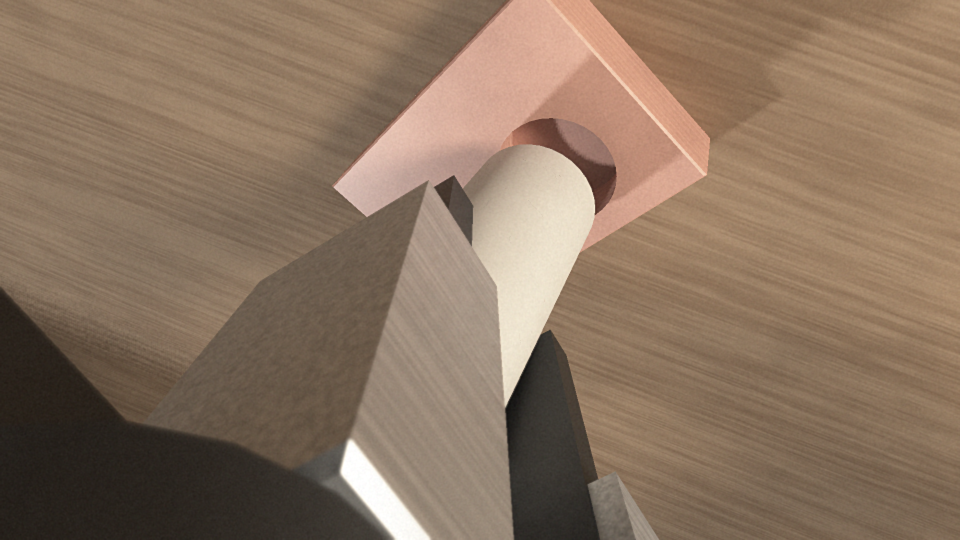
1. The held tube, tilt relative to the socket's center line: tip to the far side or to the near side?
Far side

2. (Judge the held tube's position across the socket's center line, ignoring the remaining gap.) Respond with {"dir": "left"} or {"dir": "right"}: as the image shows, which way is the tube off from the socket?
{"dir": "left"}

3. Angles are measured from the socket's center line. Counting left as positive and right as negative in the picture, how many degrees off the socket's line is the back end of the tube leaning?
5°

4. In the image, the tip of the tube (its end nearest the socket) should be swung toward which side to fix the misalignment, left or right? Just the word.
left

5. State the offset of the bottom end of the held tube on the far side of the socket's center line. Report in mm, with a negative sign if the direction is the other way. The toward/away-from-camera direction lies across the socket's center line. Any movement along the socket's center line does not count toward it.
3.6
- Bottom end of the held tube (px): [533, 203]
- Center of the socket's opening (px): [555, 173]
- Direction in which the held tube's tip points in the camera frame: [0.36, -0.53, 0.76]
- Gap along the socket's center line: 12.9 mm
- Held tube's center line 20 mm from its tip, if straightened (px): [515, 244]
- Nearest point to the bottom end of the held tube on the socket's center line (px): [545, 197]
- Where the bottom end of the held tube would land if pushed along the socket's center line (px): [543, 179]
